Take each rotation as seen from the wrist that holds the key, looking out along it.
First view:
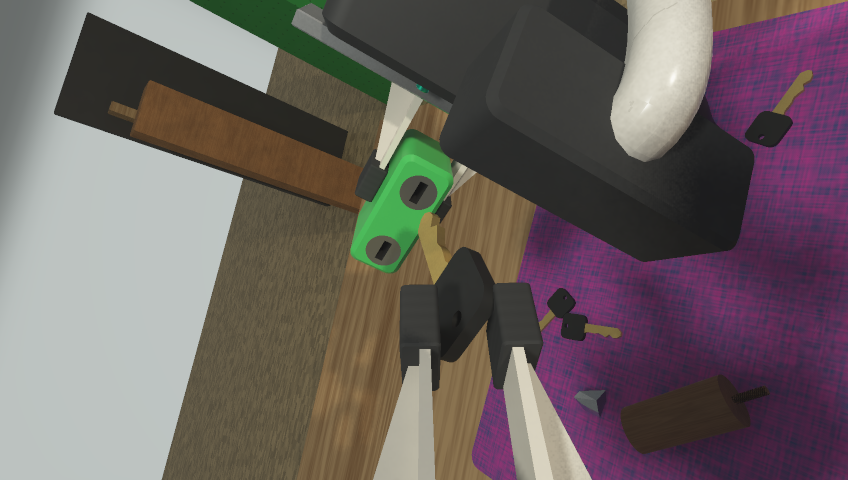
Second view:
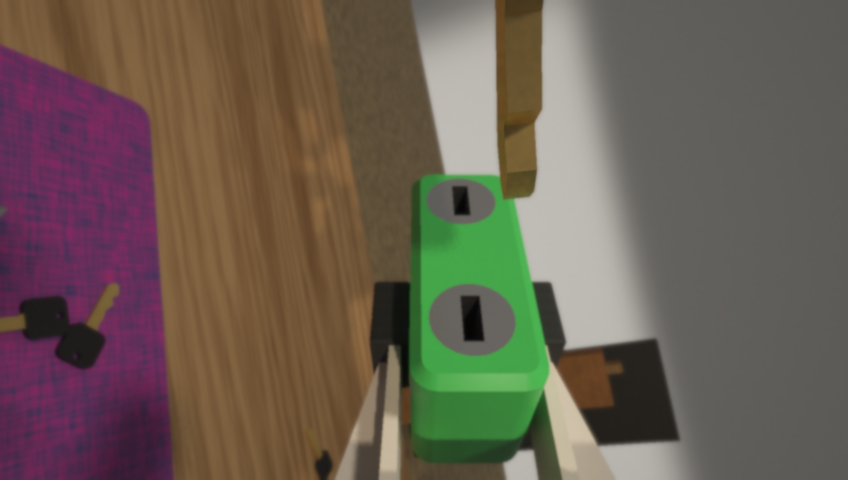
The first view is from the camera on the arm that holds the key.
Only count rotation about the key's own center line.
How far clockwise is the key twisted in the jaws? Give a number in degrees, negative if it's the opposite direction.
30

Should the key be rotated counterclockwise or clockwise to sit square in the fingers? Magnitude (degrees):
30° counterclockwise

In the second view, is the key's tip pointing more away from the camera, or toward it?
away
